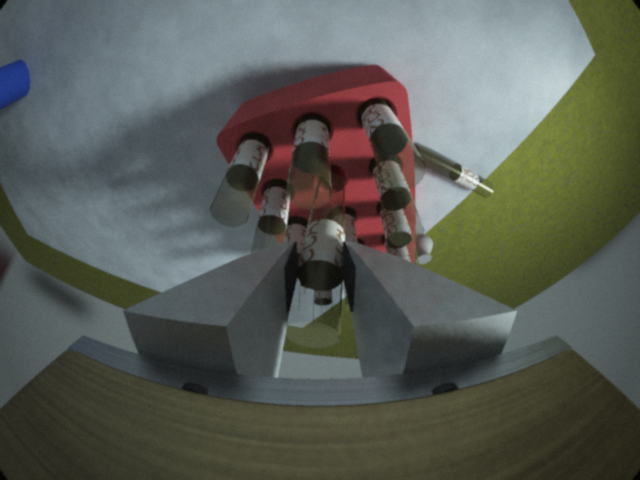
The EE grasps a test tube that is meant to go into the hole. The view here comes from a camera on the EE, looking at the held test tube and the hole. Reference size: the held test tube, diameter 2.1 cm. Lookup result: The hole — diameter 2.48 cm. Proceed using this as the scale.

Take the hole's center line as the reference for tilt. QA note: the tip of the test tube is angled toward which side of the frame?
Right
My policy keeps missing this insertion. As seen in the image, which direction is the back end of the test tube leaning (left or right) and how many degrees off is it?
Left, 5 degrees
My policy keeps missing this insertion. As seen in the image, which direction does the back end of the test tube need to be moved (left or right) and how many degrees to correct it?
Right, 5 degrees
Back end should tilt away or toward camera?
away
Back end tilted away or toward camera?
toward
